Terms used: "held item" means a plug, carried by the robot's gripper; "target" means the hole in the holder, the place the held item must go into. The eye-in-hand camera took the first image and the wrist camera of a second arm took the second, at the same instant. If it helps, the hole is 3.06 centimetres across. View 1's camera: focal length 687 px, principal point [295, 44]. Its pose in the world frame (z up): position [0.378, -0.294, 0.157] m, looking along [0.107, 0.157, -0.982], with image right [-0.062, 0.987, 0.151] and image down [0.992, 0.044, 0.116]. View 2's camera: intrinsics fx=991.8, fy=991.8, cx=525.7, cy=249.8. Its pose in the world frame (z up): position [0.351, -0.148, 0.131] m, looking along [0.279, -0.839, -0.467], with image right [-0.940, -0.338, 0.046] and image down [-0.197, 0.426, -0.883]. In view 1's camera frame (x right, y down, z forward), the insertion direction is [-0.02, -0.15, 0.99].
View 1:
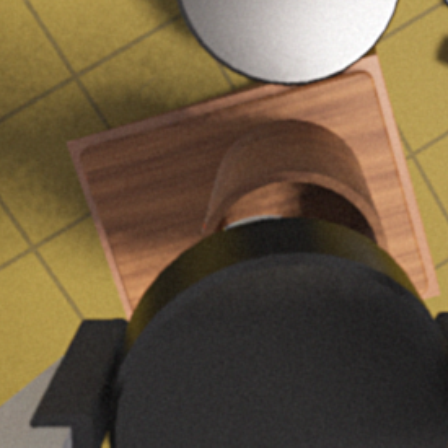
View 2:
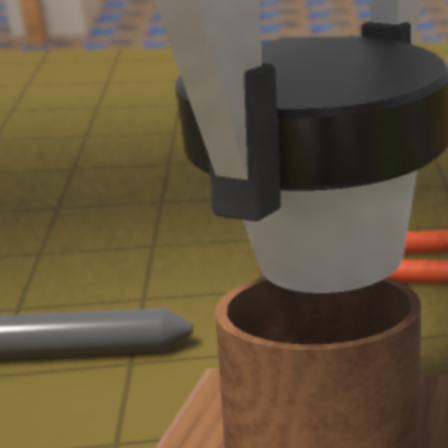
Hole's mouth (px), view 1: [293, 264]
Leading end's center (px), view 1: [264, 283]
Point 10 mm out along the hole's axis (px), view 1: [295, 293]
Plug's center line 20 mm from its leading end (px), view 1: [277, 355]
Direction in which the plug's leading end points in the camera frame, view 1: [-0.14, -0.16, 0.98]
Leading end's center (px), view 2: [332, 259]
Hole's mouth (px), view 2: [320, 305]
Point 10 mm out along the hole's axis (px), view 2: [318, 250]
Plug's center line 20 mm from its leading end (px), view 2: [323, 149]
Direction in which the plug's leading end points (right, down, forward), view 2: [-0.01, 0.90, 0.44]
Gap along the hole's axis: 6.6 mm
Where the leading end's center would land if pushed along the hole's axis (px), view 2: [333, 294]
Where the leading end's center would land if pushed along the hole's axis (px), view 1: [265, 265]
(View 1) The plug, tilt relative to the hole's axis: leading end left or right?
Left
